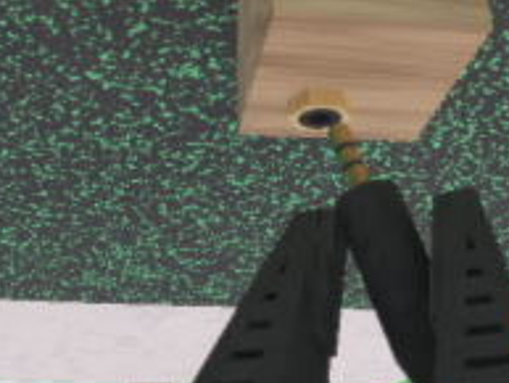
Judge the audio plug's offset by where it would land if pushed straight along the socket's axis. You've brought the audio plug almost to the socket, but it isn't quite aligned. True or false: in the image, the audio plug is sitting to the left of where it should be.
False

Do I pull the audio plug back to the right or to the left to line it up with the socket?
left

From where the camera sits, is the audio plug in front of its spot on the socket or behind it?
in front

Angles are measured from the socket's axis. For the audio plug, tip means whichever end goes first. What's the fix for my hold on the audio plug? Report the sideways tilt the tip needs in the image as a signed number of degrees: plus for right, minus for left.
15°

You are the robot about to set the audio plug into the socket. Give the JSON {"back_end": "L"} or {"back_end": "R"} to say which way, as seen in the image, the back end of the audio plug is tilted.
{"back_end": "R"}

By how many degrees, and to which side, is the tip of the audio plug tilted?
15° to the left

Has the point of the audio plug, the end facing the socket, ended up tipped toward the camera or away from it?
Away from it
